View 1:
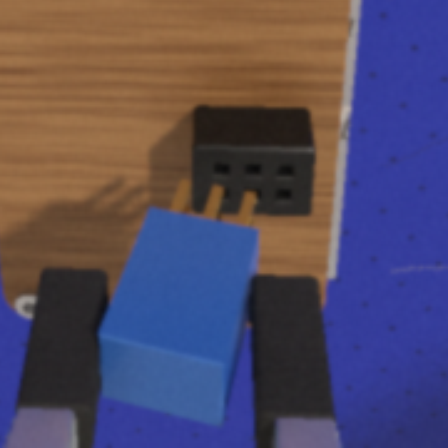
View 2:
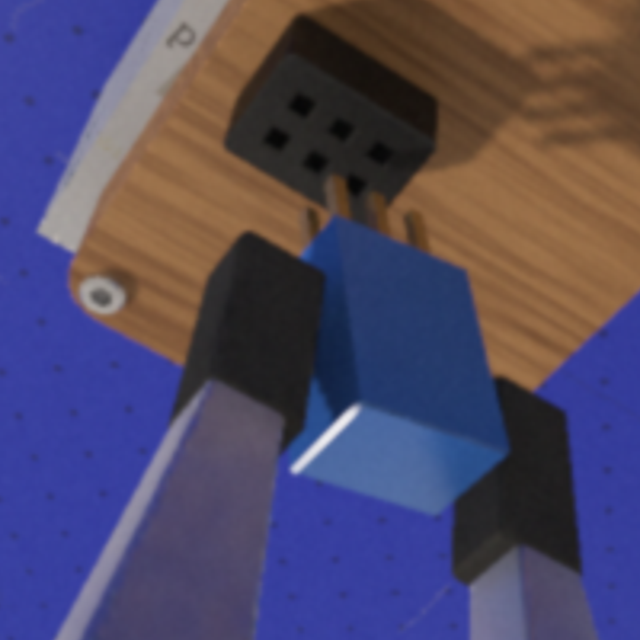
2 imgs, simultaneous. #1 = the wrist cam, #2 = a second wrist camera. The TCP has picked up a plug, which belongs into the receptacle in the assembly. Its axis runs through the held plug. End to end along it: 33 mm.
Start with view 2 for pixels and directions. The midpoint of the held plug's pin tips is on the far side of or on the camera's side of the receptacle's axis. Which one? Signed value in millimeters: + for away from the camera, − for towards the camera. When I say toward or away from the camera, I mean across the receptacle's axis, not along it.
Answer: +4

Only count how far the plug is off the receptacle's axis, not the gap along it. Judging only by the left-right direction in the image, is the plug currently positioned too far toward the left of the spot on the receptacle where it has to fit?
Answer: No

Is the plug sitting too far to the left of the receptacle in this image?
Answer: No

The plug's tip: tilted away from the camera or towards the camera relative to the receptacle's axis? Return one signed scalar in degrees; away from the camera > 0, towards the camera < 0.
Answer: -8.1

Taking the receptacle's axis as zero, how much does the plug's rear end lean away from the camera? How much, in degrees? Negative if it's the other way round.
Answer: +8.1

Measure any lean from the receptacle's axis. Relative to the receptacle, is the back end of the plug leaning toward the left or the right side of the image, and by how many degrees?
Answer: Toward the right side, 10.8 degrees

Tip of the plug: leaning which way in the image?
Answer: Left
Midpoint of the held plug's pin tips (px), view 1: (217, 202)
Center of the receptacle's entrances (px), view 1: (252, 183)
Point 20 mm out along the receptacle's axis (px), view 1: (258, 285)
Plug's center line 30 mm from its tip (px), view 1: (166, 363)
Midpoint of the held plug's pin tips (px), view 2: (360, 214)
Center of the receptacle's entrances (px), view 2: (328, 148)
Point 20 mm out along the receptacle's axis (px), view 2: (312, 254)
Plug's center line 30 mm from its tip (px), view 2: (397, 438)
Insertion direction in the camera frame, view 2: [0.08, -0.59, 0.80]
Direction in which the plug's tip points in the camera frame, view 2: [-0.09, -0.71, 0.70]
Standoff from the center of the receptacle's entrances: 6 mm
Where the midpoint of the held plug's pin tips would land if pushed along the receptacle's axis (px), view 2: (364, 184)
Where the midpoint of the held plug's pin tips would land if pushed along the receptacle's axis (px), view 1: (217, 175)
